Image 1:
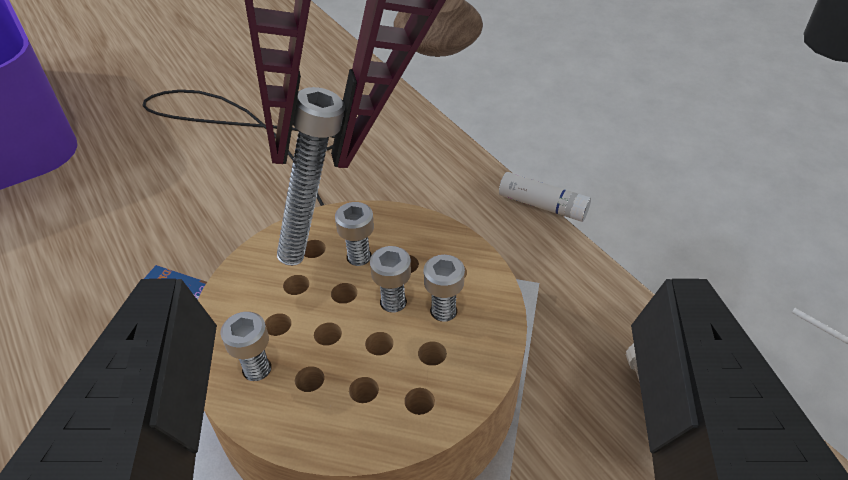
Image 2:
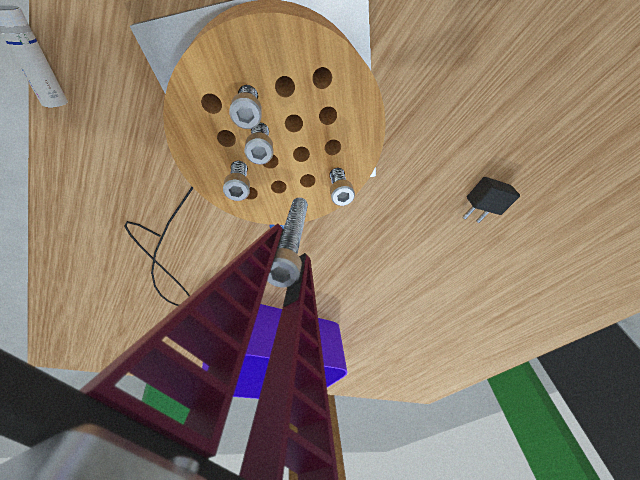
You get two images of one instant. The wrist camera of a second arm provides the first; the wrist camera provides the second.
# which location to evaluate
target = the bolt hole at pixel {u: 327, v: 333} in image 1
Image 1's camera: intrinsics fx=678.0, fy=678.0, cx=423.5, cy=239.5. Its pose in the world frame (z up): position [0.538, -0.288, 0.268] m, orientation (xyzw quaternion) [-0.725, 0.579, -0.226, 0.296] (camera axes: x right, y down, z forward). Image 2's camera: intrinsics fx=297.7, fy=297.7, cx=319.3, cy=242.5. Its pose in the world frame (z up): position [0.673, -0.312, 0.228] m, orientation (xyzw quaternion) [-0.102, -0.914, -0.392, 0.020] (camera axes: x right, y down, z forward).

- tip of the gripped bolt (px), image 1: (290, 256)
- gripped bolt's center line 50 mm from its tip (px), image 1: (311, 146)
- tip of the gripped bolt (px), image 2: (299, 204)
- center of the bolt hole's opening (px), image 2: (301, 154)
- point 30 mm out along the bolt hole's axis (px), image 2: (305, 180)
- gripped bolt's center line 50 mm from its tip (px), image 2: (287, 251)
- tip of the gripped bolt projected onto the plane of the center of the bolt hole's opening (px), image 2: (296, 172)
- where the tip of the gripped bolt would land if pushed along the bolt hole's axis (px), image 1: (303, 316)
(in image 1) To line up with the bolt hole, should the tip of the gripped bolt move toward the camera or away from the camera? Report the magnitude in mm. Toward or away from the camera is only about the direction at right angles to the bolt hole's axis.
toward, 11.4 mm
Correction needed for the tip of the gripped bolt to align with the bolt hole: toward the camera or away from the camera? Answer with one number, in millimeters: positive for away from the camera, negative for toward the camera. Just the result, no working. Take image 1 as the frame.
-11.4
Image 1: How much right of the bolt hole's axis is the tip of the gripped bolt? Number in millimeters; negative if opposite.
-7.6
